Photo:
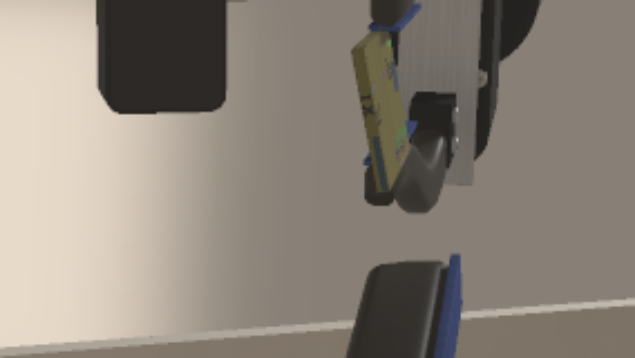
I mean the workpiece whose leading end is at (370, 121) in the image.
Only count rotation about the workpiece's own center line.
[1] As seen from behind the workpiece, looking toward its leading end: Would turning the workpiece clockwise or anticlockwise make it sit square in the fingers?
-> Anticlockwise
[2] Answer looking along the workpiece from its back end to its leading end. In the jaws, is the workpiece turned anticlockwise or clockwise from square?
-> Clockwise
